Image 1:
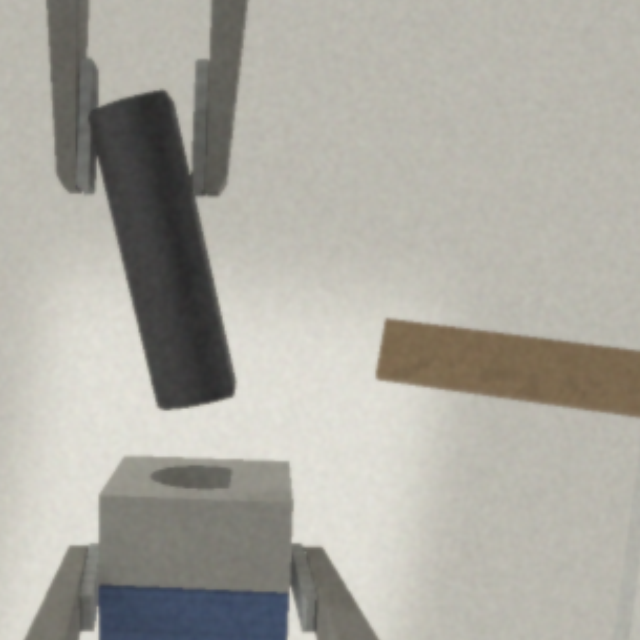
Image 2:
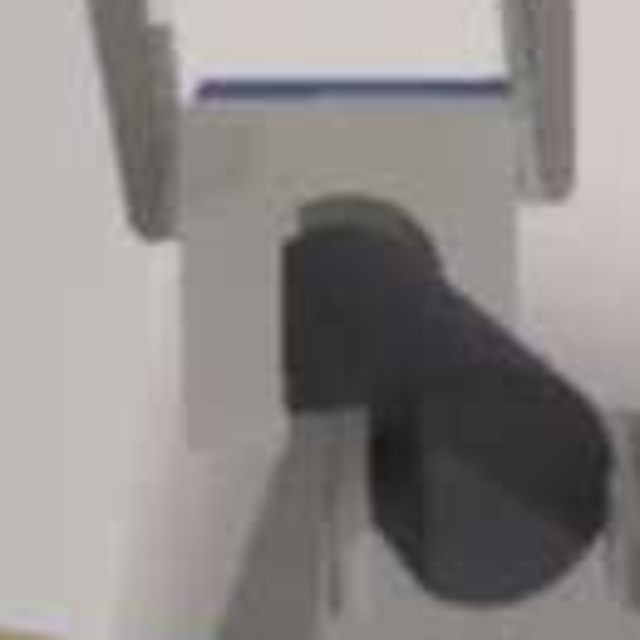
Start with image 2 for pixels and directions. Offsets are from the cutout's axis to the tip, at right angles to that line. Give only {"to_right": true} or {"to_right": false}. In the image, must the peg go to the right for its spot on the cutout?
{"to_right": true}
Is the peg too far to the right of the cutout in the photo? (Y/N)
N
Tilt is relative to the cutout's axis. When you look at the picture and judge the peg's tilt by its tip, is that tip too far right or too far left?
The tip is too far left.
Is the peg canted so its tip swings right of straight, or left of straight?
Left
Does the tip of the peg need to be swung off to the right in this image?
Yes.
